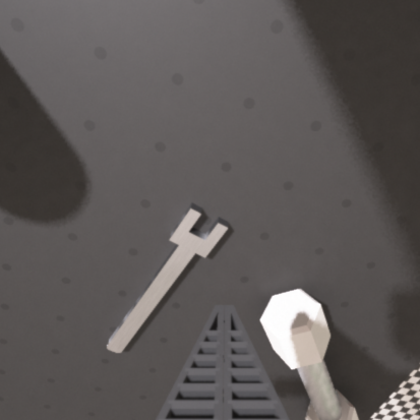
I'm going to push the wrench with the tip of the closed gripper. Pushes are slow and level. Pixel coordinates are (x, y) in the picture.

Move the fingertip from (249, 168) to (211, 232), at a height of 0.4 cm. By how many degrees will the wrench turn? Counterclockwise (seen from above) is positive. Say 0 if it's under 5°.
0
